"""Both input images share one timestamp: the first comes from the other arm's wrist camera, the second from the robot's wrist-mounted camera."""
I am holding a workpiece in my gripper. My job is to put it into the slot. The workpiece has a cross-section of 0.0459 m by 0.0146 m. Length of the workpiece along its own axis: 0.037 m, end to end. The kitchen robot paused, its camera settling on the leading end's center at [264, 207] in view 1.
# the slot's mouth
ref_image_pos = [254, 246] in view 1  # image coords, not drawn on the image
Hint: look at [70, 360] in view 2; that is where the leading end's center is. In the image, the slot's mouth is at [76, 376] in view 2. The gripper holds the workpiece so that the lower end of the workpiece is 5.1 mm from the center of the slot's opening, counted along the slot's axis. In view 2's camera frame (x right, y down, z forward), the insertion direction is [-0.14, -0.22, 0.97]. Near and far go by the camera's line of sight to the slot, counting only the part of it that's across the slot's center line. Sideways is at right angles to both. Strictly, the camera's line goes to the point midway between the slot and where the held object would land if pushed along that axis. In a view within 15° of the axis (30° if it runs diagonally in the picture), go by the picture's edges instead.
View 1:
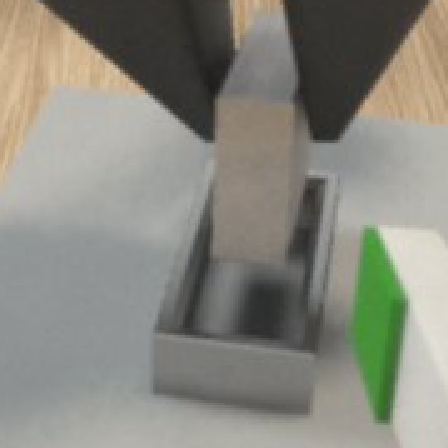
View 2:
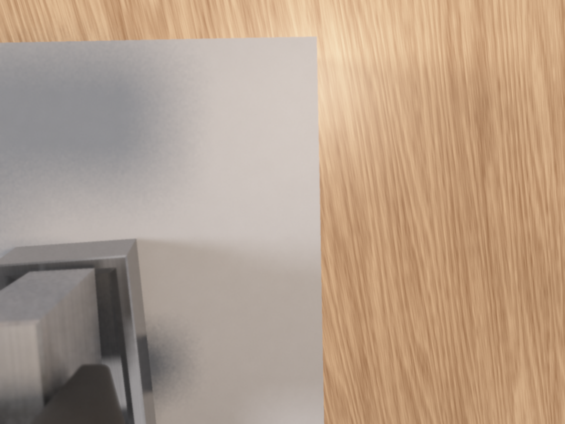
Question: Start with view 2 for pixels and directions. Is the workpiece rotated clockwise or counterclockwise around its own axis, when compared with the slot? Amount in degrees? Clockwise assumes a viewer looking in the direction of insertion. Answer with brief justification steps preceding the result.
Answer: Across its leading end, its midline runs from [42, 362] to [99, 358]
Matched to the slot, that would run from [42, 363] to [99, 357]
So it's rolled about 1° clockwise
=> Clockwise, 1°
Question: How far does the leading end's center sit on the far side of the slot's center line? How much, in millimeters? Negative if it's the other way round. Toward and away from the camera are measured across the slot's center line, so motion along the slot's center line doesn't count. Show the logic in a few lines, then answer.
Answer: View 2: leading end at [70, 360], slot at [76, 376]
View 1: leading end at [264, 207], slot at [254, 246]
Let g be the gap along the axis, d the offset away from view 2's camera, and s the offset to the right in view 2
s ≈ -3.0 mm
In view 2 it looks -2.9 mm out along the axis: 0.55 g + 0.84 d + 0.02 s = -2.9
In view 1 it looks 8.4 mm out along the axis: 0.79 g - 0.48 d - 0.37 s = 8.4
Solving: g = 5.1 mm, d = -6.7 mm
=> -6.7
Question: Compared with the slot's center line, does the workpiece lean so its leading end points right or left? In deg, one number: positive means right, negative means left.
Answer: 3
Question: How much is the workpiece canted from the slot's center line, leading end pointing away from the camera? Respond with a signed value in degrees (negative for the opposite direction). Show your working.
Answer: Leading end at [70, 360]
20 mm back along its center line: [41, 402]
If it were straight, that would be at [43, 410]
The difference has a component of 6.7 px closer to the camera
At about 4.49 px/mm, that's 6.7 / 4.49 = 1.5 mm
Its back end leans asin(1.5 / 20) = 4° that way, so its leading end points farther from the camera
=> 4
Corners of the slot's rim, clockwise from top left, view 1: [222, 171], [318, 181], [293, 335], [180, 321]
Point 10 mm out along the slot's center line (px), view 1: [256, 207]
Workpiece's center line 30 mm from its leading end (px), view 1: [271, 81]
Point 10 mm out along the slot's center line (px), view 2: [64, 399]
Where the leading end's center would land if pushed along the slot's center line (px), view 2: [76, 350]
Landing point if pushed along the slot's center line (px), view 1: [263, 226]
